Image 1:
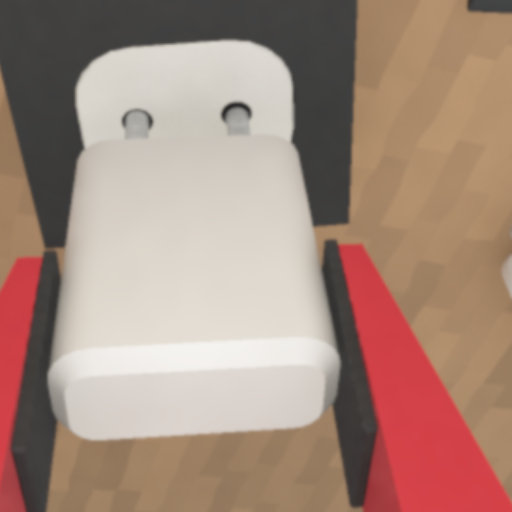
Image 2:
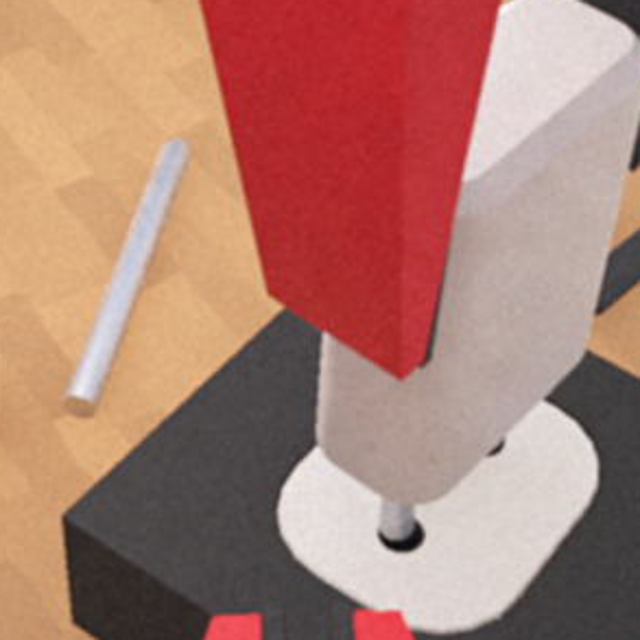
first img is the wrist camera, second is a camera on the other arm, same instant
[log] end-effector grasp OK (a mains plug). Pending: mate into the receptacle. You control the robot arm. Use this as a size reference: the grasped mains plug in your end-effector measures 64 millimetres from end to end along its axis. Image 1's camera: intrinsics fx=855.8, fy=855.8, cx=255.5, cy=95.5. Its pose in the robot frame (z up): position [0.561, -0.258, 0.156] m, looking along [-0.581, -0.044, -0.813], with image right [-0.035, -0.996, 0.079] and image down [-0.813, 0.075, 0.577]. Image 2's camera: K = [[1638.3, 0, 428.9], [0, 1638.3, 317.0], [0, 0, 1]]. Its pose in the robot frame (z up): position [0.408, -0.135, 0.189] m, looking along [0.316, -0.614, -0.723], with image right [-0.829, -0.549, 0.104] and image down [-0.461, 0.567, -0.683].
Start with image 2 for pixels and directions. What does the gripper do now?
Twist the mains plug 3 degrees counterclockwise, as seen from its rear end. Then slide it straight in.
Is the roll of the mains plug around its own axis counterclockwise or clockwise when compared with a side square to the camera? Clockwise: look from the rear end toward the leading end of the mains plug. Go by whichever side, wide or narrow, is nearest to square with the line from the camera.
Clockwise
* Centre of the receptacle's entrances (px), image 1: (187, 117)
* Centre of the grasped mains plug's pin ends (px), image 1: (187, 117)
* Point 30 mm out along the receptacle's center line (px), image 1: (189, 227)
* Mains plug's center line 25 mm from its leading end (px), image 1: (190, 203)
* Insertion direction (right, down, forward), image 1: [-0.08, -0.58, 0.81]
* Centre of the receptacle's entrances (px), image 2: (443, 485)
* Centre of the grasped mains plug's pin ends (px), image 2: (441, 482)
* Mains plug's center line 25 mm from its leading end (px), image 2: (462, 348)
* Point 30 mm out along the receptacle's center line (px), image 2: (472, 324)
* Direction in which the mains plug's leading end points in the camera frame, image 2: [-0.09, 0.70, 0.71]
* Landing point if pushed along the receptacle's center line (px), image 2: (440, 483)
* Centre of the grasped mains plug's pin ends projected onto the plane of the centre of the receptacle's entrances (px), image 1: (187, 116)
